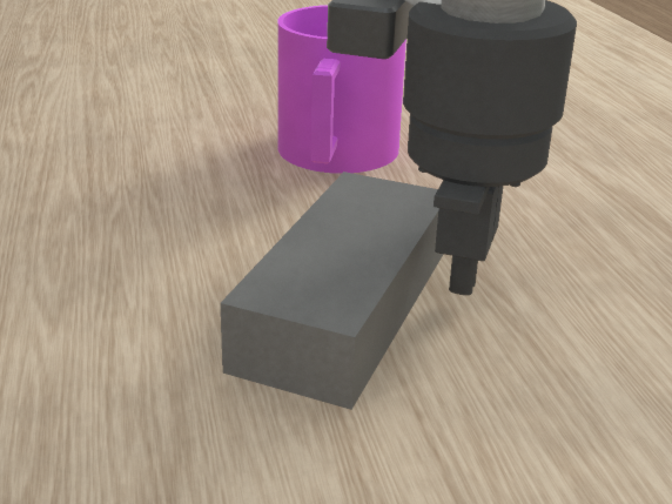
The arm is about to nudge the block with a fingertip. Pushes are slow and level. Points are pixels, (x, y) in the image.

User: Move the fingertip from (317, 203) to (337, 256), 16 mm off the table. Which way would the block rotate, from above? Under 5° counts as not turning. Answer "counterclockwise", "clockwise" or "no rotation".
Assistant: clockwise
